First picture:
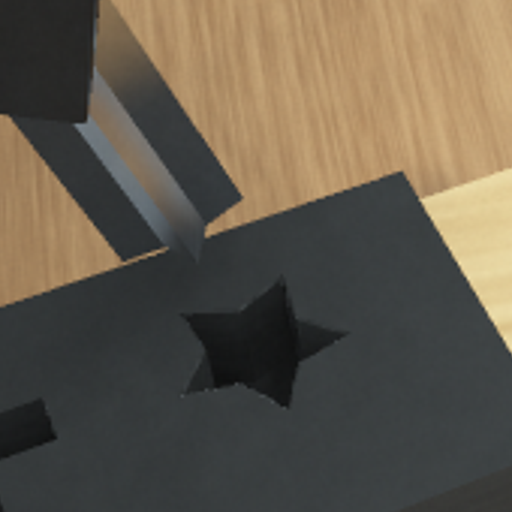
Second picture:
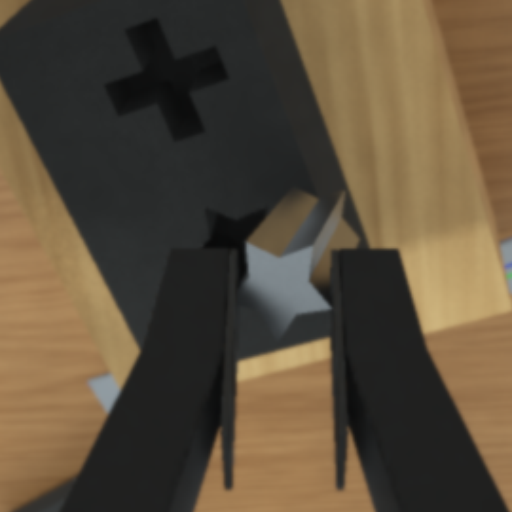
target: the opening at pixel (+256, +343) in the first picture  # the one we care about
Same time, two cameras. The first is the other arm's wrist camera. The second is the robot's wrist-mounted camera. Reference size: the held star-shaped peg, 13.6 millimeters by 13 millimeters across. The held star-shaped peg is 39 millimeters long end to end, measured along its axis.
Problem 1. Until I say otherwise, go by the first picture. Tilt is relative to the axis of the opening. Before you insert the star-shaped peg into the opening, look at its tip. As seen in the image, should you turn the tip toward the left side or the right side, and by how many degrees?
The left side, 15 degrees
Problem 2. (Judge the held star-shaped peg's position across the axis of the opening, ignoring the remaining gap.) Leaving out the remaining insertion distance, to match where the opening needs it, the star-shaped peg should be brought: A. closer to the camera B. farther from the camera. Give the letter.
A
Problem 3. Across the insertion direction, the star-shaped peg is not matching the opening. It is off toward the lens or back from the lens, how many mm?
Back from the lens, 15.0 mm.
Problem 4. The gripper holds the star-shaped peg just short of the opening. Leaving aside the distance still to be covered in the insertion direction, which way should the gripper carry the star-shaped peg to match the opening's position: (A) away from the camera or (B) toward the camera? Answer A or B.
B
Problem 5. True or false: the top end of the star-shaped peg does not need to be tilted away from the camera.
False
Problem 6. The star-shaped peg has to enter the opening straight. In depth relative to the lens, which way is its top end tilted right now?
Toward the lens
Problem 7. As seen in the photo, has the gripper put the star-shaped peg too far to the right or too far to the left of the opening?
It has put it too far to the left.
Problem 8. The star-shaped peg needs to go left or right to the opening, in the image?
Right
